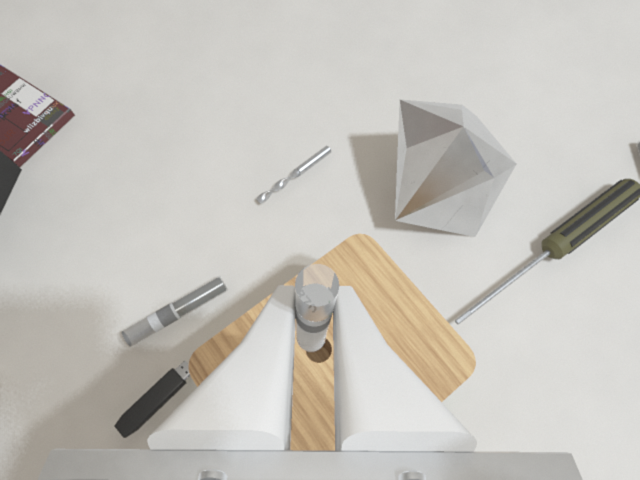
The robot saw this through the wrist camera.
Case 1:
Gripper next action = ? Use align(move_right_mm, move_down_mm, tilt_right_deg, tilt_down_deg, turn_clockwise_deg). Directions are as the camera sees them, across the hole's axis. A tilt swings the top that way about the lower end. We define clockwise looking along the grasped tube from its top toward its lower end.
align(3.2, -1.4, -2, 1, 0)
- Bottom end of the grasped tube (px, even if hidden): x=310, y=337
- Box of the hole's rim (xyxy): [305, 336, 331, 362]
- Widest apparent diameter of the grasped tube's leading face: 26 px
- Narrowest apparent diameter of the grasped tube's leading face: 26 px
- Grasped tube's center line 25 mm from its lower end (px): x=312, y=320
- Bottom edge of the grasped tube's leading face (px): x=310, y=350
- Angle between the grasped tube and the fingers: 63°

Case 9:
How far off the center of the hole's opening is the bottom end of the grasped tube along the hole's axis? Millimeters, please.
Hard to tell from nearly end-on: probably 24 to 45 mm. A side view would help.
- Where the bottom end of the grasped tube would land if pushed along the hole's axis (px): x=311, y=352
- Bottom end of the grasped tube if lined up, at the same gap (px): x=319, y=333
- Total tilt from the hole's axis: 2°
